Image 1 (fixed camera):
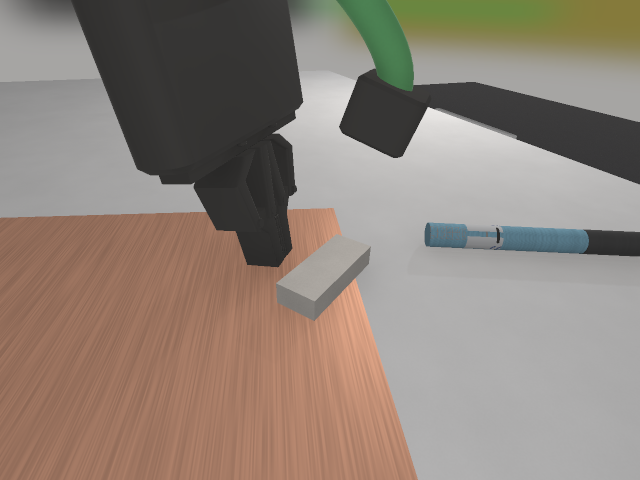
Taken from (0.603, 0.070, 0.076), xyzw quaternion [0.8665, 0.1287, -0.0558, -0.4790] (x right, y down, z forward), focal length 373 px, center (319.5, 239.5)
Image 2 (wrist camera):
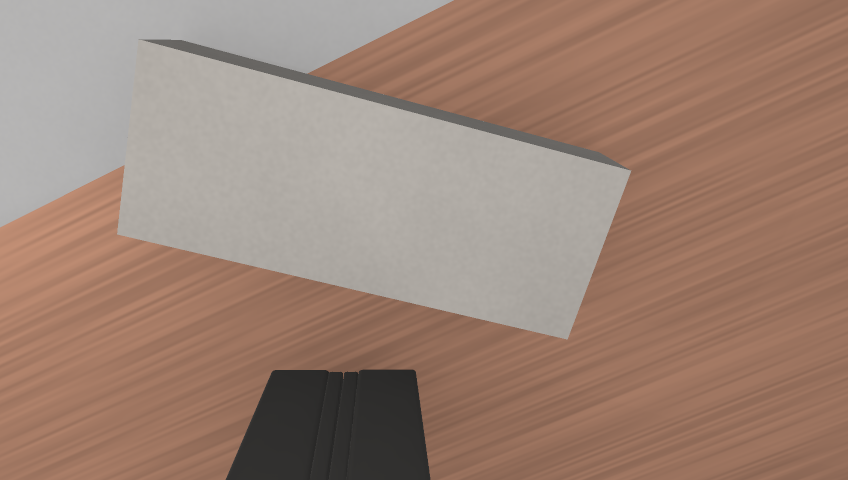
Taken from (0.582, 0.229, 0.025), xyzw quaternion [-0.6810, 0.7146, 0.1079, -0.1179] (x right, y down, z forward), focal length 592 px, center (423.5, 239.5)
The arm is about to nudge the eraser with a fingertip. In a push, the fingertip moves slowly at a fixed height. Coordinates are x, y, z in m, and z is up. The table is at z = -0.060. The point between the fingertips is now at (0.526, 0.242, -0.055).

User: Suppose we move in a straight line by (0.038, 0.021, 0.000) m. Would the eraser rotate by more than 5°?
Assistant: Yes
